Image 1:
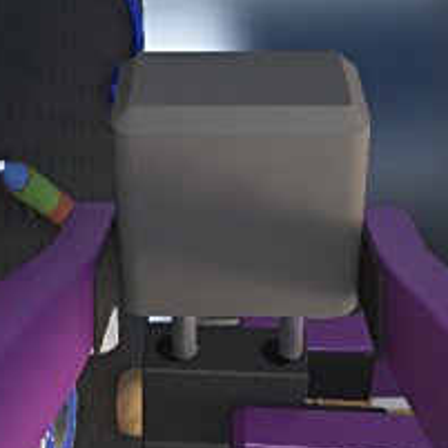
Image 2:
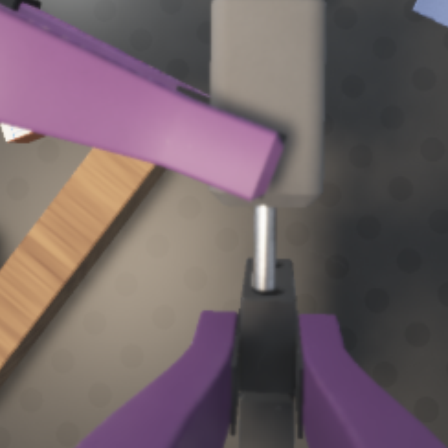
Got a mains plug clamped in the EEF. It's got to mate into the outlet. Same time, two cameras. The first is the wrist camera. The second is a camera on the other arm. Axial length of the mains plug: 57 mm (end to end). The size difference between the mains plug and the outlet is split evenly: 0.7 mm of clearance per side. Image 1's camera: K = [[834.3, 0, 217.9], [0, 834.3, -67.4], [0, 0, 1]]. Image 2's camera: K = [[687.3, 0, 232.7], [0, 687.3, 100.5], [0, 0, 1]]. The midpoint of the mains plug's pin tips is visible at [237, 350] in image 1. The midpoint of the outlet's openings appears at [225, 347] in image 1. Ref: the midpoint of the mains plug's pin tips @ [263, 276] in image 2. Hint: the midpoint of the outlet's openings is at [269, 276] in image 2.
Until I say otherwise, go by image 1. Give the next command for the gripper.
Shift the mains plug 2.2 mm left and 1.0 mm to the far side. Then slide it straight in.
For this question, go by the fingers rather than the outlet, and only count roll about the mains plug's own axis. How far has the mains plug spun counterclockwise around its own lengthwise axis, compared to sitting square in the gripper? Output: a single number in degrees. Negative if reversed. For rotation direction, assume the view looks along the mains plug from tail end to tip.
1.3
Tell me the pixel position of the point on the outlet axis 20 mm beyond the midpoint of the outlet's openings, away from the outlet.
[229, 262]
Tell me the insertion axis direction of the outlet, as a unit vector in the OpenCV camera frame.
[-0.03, 0.92, 0.38]
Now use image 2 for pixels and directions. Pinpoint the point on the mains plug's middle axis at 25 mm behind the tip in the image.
[265, 156]
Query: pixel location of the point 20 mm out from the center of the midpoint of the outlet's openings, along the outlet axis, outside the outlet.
[270, 181]
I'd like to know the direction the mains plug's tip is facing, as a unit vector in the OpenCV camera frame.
[-0.02, 1.00, 0.00]
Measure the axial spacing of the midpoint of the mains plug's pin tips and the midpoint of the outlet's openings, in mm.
0.5
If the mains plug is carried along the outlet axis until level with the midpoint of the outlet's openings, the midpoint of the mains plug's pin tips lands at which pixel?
[263, 279]
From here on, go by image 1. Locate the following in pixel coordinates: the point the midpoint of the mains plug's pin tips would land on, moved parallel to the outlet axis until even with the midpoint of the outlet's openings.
[237, 353]
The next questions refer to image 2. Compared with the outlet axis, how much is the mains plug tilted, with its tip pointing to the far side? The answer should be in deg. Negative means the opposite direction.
-2.0
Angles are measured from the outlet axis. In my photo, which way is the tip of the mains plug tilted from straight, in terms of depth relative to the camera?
Toward the camera
